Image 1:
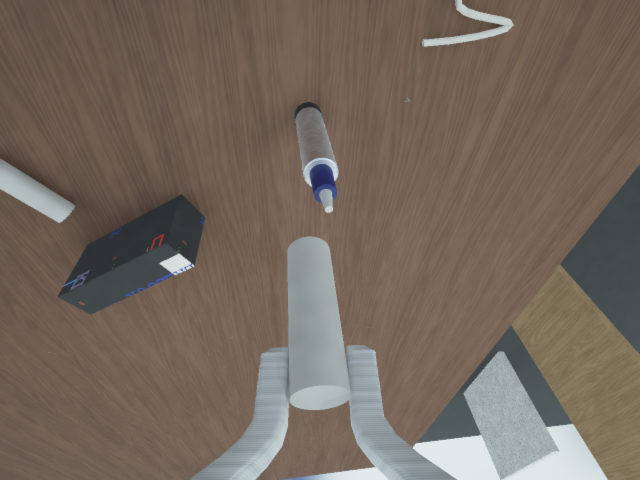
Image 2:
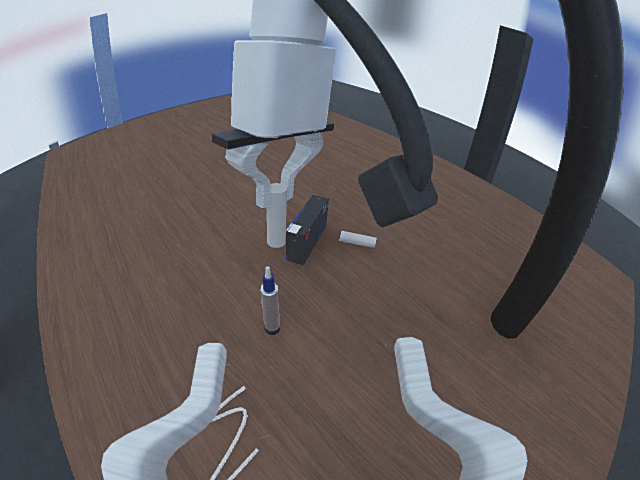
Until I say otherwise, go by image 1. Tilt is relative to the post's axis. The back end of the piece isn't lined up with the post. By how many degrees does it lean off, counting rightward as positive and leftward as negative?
-2°
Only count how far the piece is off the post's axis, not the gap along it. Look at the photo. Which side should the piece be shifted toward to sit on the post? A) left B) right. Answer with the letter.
B
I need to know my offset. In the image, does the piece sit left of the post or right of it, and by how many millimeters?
Left of it, 11 mm
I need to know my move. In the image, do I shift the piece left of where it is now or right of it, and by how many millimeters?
Right of it, 11 mm
